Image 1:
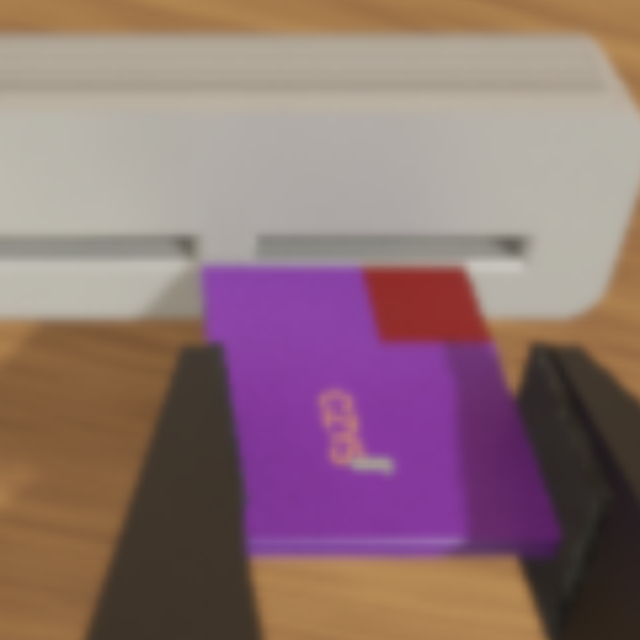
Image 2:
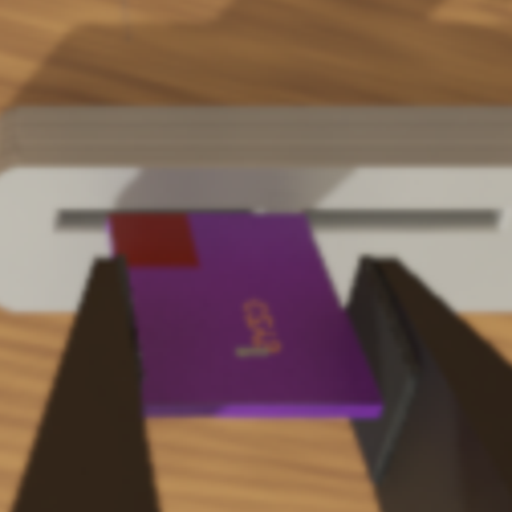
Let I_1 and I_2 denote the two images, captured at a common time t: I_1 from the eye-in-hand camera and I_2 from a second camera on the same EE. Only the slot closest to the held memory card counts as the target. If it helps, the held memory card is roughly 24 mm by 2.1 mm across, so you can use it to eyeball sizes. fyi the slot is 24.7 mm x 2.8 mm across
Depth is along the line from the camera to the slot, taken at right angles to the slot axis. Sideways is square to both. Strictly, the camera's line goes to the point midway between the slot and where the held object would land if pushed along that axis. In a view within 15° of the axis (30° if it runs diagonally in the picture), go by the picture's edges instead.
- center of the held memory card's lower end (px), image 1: (331, 270)
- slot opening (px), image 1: (390, 252)
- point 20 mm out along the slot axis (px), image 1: (436, 404)
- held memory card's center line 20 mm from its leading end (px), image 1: (369, 430)
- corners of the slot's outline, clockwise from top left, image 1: (256, 240), (528, 240), (521, 264), (253, 264)
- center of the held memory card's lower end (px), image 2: (205, 219)
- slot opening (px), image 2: (158, 221)
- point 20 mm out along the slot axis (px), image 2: (181, 333)
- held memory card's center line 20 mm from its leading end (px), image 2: (235, 329)
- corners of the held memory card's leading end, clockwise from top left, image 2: (106, 212), (305, 212), (302, 226), (105, 226)
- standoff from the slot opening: 1.2 mm
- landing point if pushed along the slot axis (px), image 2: (203, 213)
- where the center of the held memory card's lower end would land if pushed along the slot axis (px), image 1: (329, 262)
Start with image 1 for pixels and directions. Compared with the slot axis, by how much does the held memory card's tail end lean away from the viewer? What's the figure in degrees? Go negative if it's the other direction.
2
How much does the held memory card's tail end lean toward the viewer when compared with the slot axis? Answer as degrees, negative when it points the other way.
-2
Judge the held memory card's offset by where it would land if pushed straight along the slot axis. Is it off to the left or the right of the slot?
left
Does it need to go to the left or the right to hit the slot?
right
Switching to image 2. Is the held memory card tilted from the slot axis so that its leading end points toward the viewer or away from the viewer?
away
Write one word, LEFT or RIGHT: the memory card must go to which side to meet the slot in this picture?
LEFT
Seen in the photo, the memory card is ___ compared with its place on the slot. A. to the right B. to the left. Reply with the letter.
A
